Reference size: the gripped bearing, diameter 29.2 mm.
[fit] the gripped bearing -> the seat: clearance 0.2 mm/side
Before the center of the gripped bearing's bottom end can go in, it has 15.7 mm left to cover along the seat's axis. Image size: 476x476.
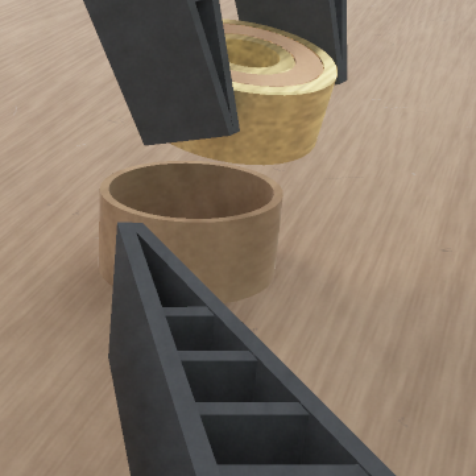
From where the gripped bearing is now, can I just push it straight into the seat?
No. Tilt the gripped bearing's top 9 degrees to the left and 8 degrees further from the camera, pivoting on its leading end. Move the gripped bearing 5.5 mm to the left and 10.6 mm further from the camera. Then guide it straight in.
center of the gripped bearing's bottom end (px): [227, 121]
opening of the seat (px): [190, 189]
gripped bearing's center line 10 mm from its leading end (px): [241, 64]
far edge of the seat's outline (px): [193, 163]
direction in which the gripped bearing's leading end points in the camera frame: [-0.09, 0.78, 0.62]
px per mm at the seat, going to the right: 5.6
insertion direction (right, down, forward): [0.03, 0.88, 0.47]
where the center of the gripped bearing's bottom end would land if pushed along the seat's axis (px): [220, 211]
